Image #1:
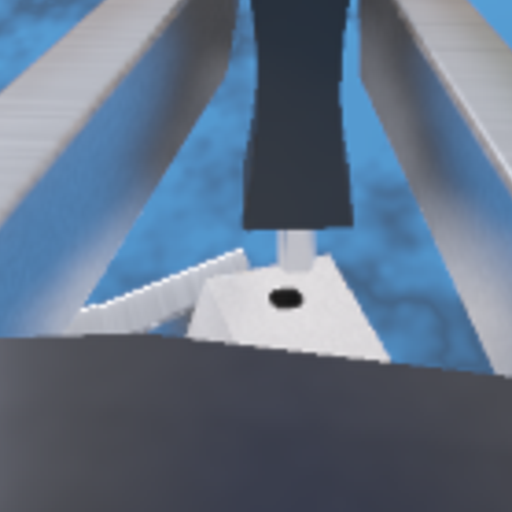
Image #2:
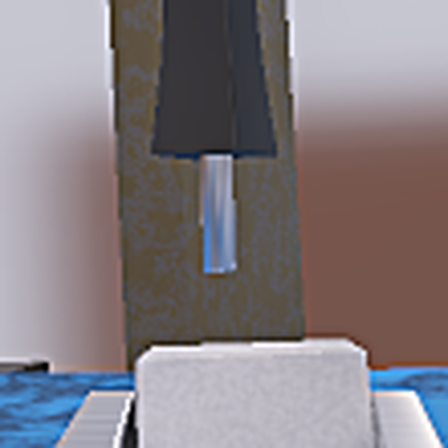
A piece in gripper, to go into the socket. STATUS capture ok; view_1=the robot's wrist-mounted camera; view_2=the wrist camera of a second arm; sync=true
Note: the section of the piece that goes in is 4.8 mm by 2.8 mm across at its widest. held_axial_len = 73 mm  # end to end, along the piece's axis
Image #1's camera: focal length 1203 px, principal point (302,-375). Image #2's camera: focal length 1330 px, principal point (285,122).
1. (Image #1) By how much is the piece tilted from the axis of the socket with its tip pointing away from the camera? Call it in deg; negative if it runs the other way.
12
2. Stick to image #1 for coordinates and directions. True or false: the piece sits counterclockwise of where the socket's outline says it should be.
False.
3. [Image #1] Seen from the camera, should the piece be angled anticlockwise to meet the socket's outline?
Yes
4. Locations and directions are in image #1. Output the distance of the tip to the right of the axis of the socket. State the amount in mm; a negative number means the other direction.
-0.3
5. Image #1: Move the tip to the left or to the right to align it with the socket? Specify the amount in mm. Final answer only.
right, 0.3 mm
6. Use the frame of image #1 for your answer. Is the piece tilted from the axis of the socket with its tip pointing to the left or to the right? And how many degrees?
right, 13 deg
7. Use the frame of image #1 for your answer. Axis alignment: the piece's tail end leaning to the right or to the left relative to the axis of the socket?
left
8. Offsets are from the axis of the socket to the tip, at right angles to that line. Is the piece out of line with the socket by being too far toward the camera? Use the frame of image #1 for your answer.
Yes
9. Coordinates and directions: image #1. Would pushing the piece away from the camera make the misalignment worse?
No
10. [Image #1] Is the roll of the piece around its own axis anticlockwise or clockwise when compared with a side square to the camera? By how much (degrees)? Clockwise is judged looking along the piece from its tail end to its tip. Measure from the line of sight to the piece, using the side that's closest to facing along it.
Can't tell exactly from this view: somewhere between 9 deg clockwise and 24 deg anticlockwise. A closer look or another angle would help.
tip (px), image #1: (296,264)
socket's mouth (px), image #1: (286,298)
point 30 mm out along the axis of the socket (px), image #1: (350,122)
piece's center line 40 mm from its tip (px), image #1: (298,32)
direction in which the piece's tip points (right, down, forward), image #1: [-0.01, 0.91, 0.42]
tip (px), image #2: (219,271)
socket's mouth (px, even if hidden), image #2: (199,361)
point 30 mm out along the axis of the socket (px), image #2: (188,112)
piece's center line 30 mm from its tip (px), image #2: (211,5)
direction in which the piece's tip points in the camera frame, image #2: [0.04, 1.00, -0.09]
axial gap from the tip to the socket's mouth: 9.3 mm
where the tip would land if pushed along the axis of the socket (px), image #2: (223,354)
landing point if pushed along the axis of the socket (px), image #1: (276,318)
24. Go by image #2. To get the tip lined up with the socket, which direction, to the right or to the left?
left
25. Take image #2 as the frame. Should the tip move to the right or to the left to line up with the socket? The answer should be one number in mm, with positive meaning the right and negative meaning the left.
-2.7
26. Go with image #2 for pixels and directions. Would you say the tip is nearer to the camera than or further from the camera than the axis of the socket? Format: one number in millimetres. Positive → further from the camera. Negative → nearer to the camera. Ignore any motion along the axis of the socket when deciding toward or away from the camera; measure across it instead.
-2.7
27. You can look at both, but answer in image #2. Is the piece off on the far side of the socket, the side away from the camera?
No
